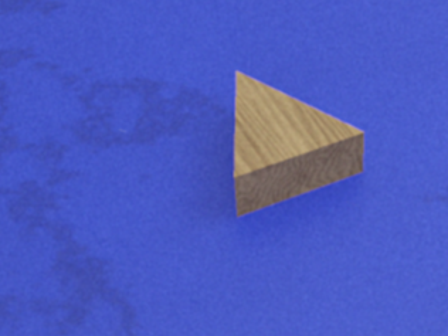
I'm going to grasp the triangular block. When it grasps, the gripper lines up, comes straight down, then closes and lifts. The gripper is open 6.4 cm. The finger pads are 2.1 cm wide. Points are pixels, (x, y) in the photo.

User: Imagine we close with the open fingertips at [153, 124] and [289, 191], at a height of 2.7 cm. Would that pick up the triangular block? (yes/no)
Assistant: no
